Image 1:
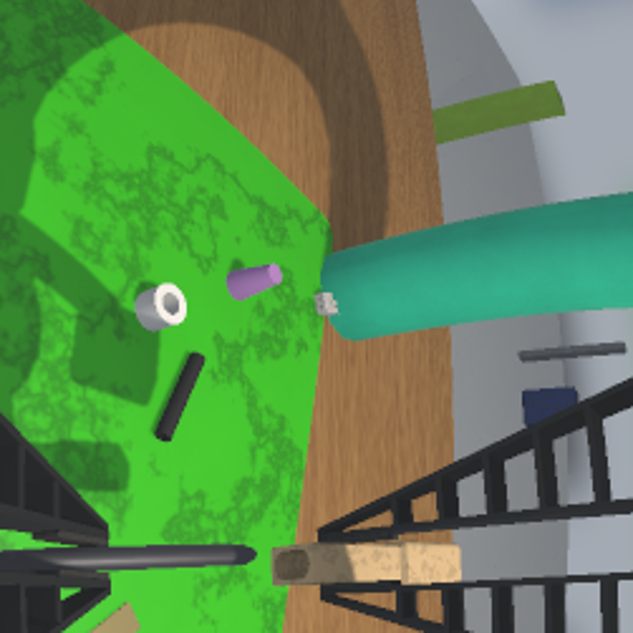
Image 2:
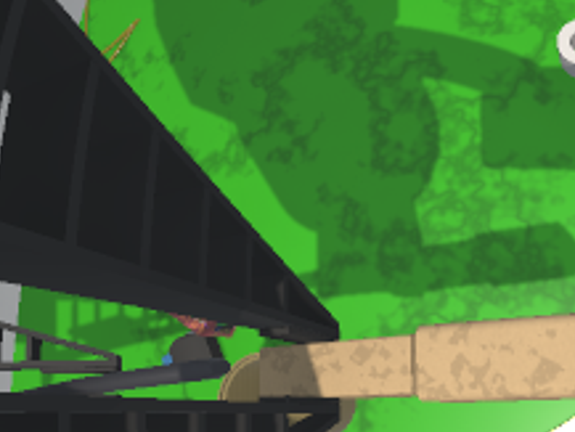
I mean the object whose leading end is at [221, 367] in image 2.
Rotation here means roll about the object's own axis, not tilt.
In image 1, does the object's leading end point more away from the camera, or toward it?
Away
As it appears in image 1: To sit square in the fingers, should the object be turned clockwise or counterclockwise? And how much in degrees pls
Counterclockwise, 8°
